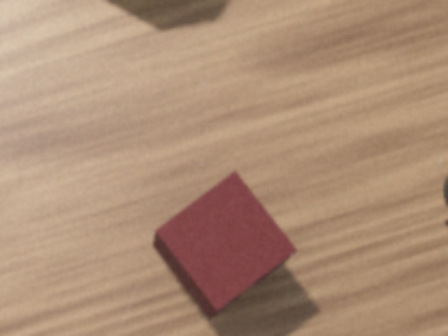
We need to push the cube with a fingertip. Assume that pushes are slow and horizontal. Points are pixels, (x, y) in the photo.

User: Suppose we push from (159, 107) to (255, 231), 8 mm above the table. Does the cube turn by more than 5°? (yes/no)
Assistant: yes
